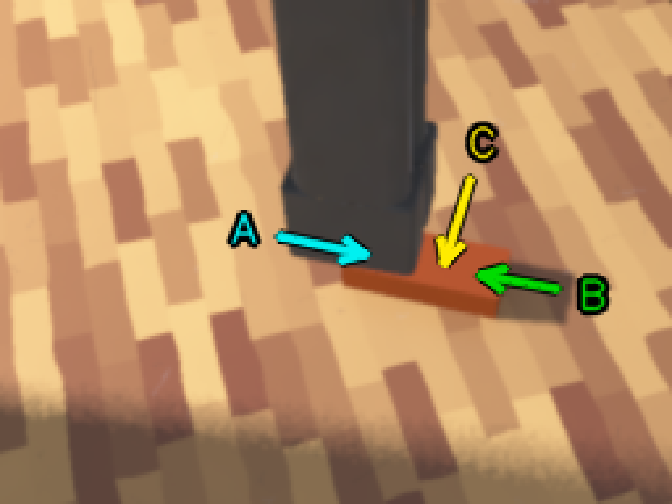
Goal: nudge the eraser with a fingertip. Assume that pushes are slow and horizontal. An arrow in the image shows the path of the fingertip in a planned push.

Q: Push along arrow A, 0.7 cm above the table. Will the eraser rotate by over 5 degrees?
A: No
